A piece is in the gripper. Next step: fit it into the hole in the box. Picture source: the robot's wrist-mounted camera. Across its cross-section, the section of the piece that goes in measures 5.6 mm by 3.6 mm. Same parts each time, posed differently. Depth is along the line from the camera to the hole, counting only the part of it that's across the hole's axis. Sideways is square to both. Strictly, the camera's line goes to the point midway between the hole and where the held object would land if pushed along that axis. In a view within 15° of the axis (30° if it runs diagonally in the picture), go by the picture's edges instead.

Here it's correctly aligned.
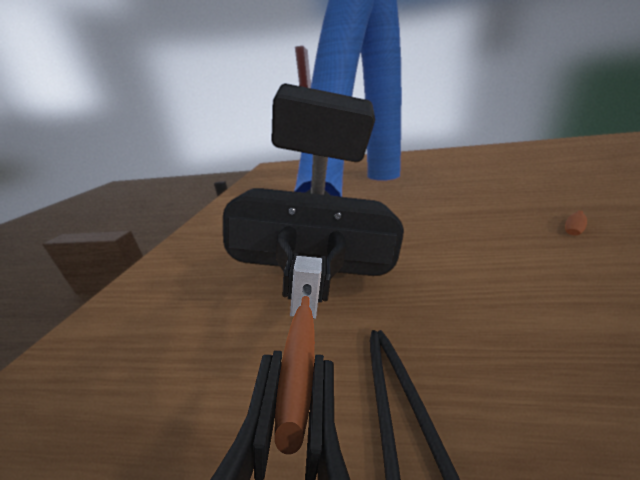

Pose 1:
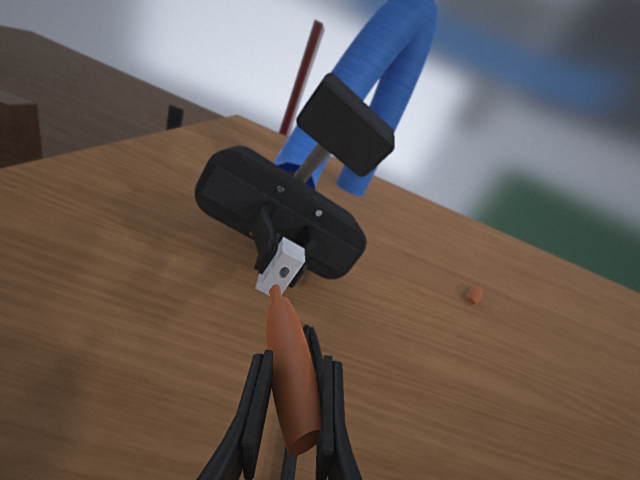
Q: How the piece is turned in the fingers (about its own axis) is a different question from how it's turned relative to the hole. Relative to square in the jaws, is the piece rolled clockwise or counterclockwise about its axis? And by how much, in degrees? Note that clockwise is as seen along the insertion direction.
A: clockwise, 32°

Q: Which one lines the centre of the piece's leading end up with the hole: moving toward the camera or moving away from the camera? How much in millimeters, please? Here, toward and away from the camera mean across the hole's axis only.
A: away, 2 mm

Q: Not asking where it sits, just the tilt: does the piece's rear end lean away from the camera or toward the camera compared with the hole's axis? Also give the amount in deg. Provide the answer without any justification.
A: away, 5°
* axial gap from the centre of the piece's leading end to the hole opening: 19 mm

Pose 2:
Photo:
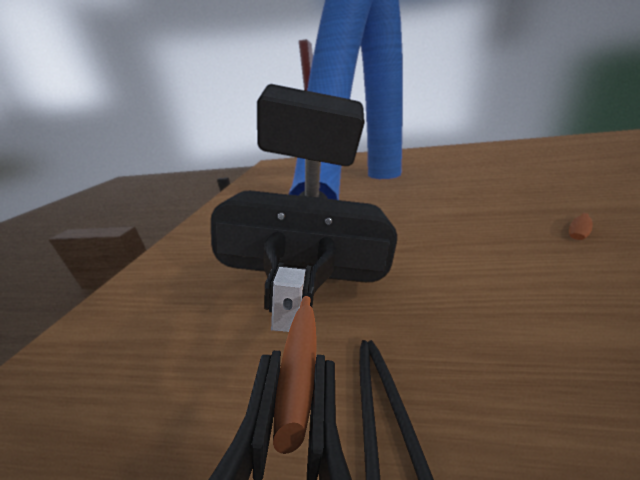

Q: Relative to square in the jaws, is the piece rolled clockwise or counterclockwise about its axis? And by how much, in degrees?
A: clockwise, 17°

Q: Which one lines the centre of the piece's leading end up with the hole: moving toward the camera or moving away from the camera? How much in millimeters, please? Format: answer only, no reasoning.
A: away, 5 mm

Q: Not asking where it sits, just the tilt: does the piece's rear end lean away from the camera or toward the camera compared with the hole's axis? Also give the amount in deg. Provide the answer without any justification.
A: toward, 1°
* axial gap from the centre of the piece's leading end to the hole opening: 2 mm

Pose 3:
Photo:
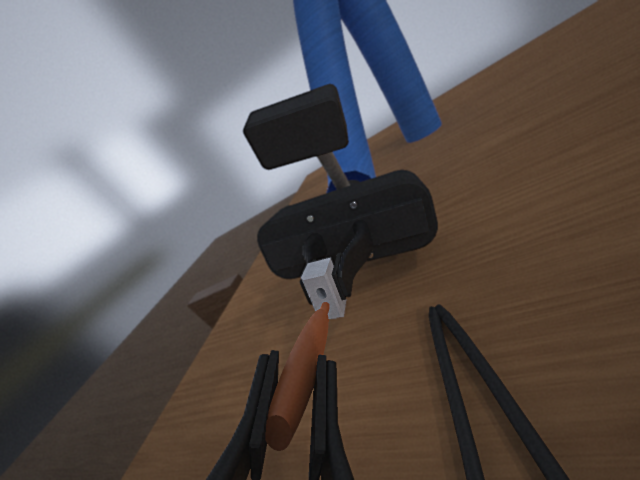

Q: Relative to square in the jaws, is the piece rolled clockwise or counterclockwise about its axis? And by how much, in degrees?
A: clockwise, 1°

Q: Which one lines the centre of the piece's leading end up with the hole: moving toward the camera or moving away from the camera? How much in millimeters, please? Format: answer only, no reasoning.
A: away, 2 mm

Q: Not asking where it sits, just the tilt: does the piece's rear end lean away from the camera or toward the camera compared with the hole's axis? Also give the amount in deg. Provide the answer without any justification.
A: toward, 7°
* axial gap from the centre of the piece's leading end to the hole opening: 12 mm

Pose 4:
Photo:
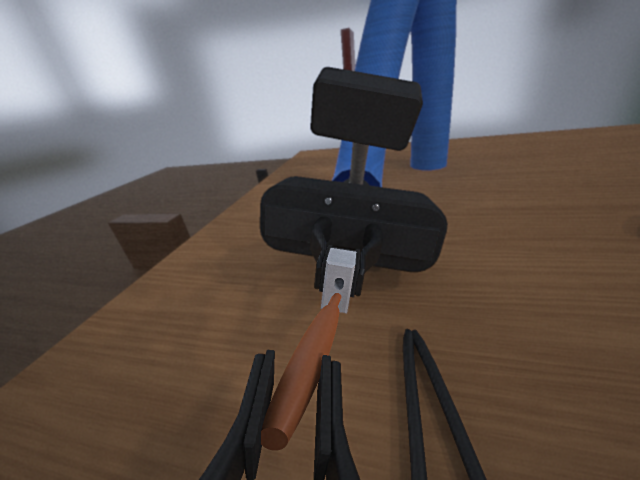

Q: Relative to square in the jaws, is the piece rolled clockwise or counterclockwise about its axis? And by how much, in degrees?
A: clockwise, 26°

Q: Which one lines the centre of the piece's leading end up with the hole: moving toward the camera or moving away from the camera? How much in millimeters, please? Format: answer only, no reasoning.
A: toward, 1 mm

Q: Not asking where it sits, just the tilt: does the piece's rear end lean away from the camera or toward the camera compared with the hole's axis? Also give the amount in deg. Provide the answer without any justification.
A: away, 4°
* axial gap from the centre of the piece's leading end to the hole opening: 10 mm

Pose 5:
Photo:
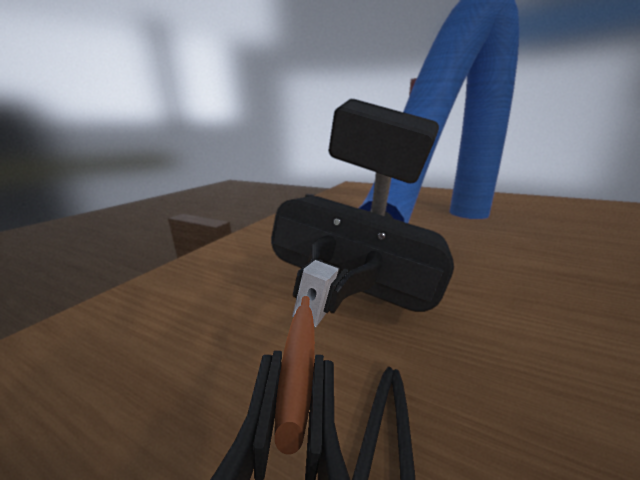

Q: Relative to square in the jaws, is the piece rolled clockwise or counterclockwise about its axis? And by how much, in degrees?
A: 0°

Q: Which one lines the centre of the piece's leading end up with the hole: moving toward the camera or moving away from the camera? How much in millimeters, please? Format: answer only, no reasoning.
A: 0 mm
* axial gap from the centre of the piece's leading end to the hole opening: 8 mm

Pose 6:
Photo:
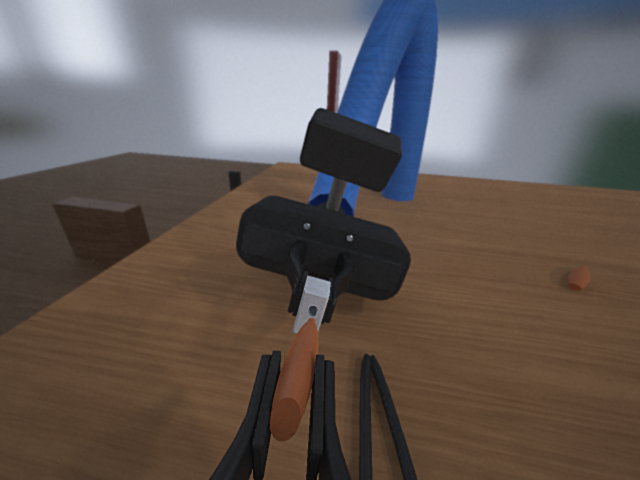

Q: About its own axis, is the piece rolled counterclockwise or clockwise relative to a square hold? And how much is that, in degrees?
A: clockwise, 10°

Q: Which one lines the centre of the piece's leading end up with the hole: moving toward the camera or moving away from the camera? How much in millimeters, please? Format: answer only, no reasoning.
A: away, 3 mm

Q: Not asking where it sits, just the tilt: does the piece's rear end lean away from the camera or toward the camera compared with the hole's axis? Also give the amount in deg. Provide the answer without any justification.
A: toward, 14°
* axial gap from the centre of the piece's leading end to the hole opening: 14 mm

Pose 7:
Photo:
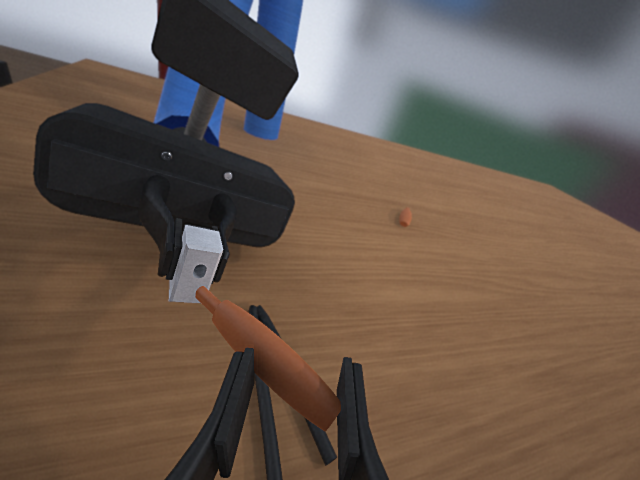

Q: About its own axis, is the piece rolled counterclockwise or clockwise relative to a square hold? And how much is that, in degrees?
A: clockwise, 25°

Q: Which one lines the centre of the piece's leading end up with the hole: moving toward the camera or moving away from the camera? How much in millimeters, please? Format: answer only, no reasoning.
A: toward, 2 mm

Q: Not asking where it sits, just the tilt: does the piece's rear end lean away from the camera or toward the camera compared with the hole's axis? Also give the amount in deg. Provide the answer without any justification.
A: away, 14°
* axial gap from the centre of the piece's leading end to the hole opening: 10 mm
